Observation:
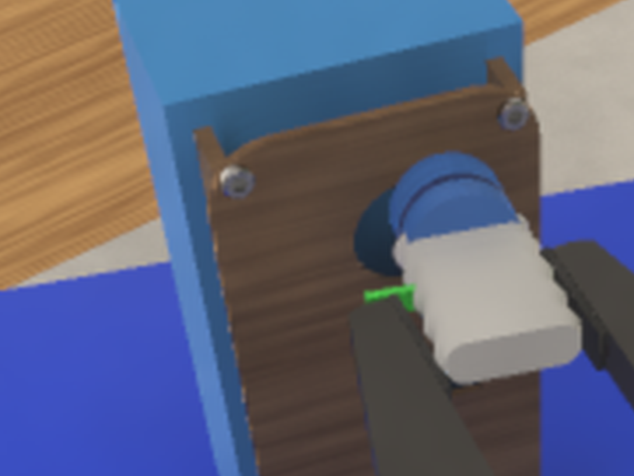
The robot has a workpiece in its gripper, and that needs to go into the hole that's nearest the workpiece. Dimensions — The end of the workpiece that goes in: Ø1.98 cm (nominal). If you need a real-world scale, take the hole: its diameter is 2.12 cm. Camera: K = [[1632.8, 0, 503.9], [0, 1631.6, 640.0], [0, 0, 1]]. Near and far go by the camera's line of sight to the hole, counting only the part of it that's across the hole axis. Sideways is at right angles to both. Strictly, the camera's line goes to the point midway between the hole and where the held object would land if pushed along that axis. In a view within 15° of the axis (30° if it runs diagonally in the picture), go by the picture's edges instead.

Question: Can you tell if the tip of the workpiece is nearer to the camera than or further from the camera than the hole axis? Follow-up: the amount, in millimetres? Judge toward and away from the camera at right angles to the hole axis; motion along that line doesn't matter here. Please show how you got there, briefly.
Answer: Tip at [445, 204], hole at [411, 232]
Gap along the axis ≈ 3.7 mm
Pushed straight in, it lands at [437, 192]
Its miss has a component of 20.3 px nearer to the camera
Scale that way ≈ 4.53 px/mm
Offset = 20.3 / 4.53 = 4.5 mm
So: 4.5 mm nearer

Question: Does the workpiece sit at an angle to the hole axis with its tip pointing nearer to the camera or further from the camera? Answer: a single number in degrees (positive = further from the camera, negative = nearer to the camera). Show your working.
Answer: Tip at [445, 204]
30 mm back along its center line: [486, 293]
If it were straight, that would be at [509, 310]
The difference has a component of 24.5 px nearer to the camera
At about 4.59 px/mm, that's 24.5 / 4.59 = 5.3 mm
Its tail end leans asin(5.3 / 30) = 10° that way, so its tip points further from the camera
So: 10

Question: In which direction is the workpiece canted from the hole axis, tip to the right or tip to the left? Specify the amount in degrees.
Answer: 4 degrees right

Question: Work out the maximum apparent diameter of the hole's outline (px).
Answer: 121

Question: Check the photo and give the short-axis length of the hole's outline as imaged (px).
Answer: 94

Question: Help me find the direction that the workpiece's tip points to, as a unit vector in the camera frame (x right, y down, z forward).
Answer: [-0.24, -0.66, 0.71]
